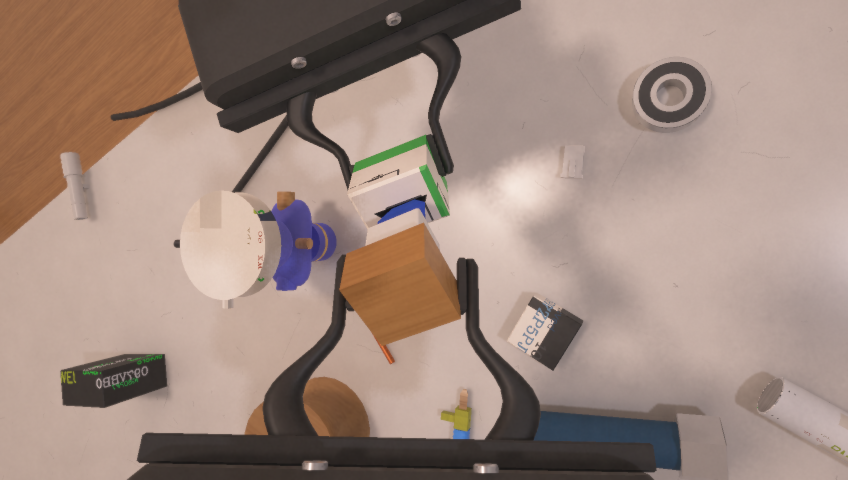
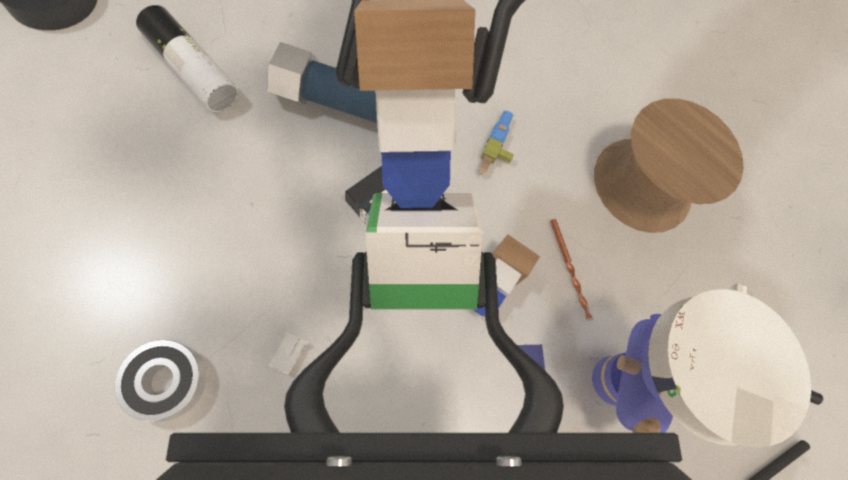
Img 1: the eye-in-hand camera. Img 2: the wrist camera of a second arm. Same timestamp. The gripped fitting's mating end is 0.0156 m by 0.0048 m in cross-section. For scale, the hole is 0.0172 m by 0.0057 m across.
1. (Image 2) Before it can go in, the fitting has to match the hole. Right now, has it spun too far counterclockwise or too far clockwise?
counterclockwise
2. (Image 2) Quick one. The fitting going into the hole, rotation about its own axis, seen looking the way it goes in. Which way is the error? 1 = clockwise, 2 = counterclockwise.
2
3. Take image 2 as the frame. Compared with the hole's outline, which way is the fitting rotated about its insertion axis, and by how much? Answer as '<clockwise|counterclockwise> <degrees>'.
counterclockwise 3
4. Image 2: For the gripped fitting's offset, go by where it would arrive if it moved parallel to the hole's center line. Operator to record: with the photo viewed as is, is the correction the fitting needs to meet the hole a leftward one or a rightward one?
Rightward
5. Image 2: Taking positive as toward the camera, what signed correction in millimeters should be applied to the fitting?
-1.9 mm
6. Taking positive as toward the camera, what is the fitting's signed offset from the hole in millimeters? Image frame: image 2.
+1.9 mm
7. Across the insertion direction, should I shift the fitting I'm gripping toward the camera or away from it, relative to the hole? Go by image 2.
I should shift it away from the camera.
